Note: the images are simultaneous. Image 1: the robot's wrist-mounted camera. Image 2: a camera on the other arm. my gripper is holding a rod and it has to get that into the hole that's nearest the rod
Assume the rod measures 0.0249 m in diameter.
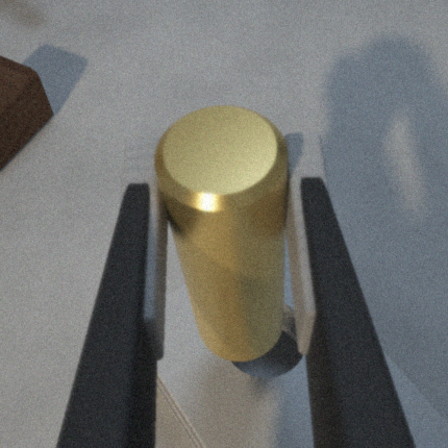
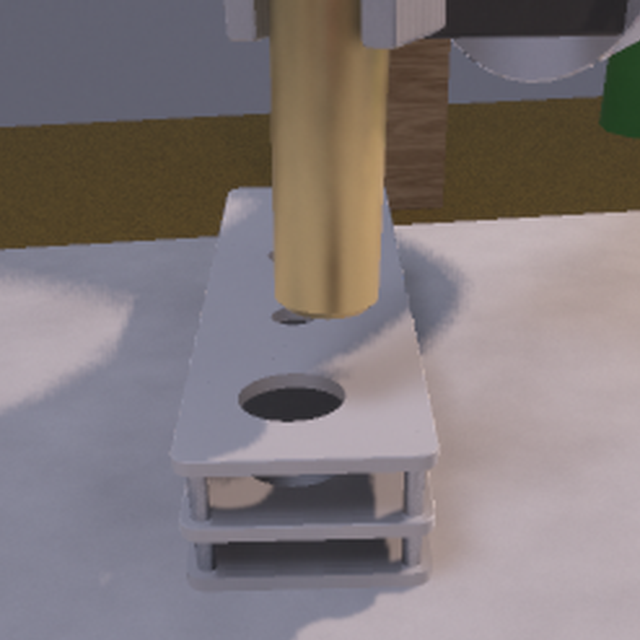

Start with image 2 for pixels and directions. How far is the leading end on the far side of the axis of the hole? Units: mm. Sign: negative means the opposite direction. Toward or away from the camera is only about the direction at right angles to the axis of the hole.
0.2
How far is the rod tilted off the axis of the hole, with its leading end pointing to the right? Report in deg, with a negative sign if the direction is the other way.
-2
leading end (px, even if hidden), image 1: [240, 322]
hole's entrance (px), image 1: [264, 336]
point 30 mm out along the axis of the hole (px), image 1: [266, 294]
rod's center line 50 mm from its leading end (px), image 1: [229, 233]
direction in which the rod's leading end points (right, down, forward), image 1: [0.04, 0.57, 0.82]
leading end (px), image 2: [326, 302]
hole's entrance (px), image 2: [291, 396]
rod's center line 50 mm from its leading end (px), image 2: [329, 67]
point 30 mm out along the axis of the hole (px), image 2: [286, 279]
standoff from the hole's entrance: 23.9 mm
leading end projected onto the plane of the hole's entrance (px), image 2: [328, 394]
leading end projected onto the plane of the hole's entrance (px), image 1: [242, 353]
